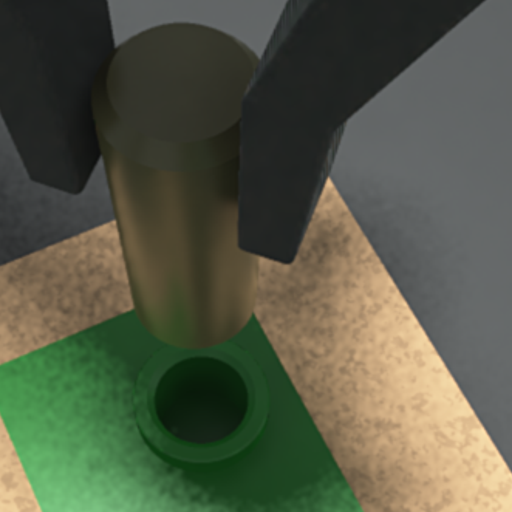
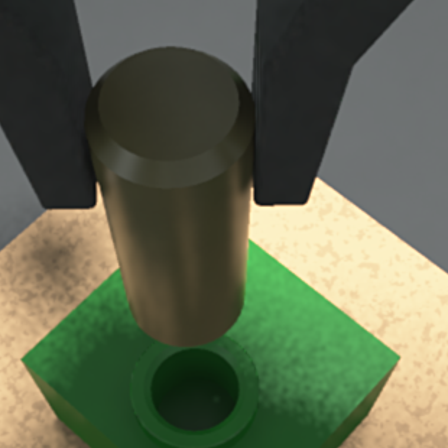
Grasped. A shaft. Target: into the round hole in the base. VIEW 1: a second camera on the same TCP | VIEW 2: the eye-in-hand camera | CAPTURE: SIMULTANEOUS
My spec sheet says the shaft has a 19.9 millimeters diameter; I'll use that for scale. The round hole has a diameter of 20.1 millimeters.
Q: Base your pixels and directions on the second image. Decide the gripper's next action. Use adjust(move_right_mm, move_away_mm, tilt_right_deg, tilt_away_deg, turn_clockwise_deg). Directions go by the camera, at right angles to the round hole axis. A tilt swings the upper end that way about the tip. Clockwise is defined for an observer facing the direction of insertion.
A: adjust(0.0, 0.0, 0, 0, 0)

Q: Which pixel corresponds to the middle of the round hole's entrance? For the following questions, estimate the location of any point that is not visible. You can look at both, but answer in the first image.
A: [201, 396]

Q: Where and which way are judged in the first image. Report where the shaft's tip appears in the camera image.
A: [194, 298]

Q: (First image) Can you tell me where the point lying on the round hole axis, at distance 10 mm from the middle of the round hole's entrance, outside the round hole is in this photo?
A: [199, 376]

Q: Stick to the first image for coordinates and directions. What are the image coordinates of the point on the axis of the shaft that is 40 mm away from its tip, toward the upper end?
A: [183, 114]

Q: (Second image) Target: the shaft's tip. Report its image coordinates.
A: [187, 299]

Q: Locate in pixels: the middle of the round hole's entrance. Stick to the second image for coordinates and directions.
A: [194, 386]

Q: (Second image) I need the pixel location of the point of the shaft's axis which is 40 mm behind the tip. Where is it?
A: [171, 132]

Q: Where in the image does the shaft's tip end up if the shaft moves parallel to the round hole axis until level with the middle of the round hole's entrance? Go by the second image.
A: [194, 386]

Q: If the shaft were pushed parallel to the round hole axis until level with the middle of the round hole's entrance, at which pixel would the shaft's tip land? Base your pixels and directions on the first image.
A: [201, 396]

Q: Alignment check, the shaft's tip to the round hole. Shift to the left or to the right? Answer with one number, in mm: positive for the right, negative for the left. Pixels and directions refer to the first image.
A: 0
